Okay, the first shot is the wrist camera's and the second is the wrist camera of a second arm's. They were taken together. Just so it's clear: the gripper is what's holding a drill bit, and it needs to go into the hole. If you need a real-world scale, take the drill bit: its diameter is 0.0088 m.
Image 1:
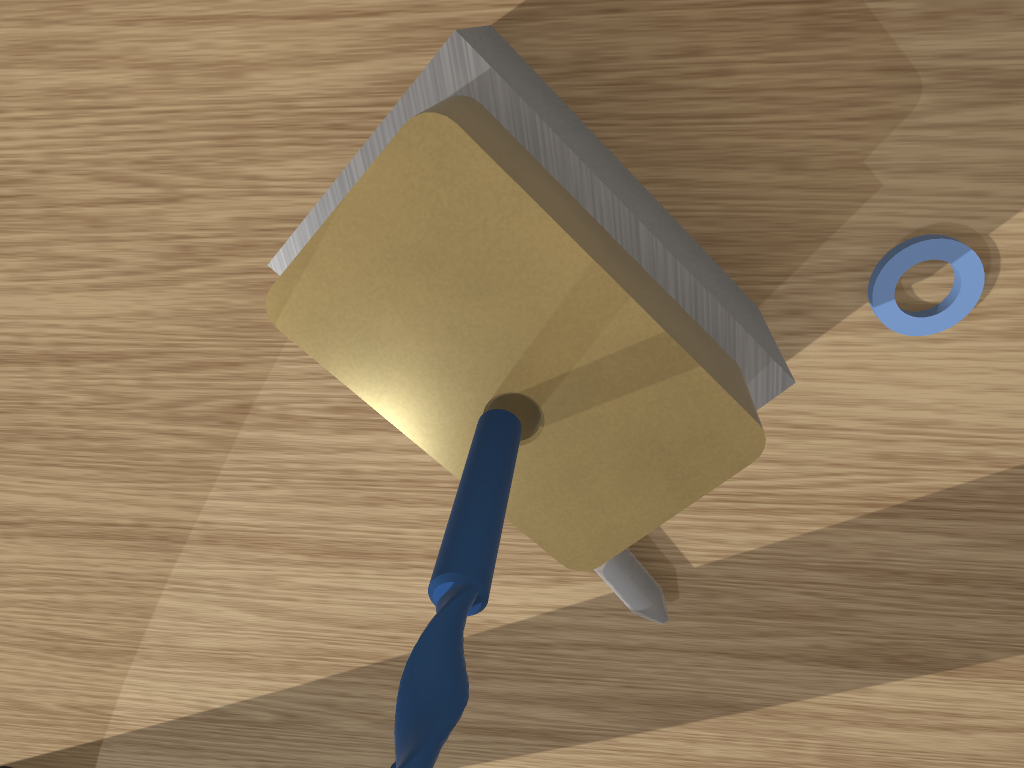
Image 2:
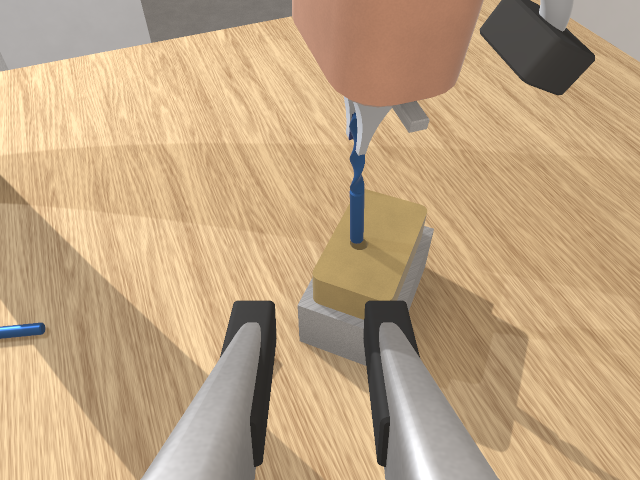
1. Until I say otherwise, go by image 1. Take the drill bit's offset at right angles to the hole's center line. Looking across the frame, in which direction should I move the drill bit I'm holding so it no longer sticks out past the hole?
To the right.
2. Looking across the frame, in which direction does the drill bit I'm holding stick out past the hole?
To the left.
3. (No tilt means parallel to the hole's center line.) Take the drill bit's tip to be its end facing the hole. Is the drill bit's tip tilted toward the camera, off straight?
Yes.
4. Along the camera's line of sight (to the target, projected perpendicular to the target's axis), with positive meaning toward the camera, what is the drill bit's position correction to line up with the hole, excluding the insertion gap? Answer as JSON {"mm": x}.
{"mm": 1}
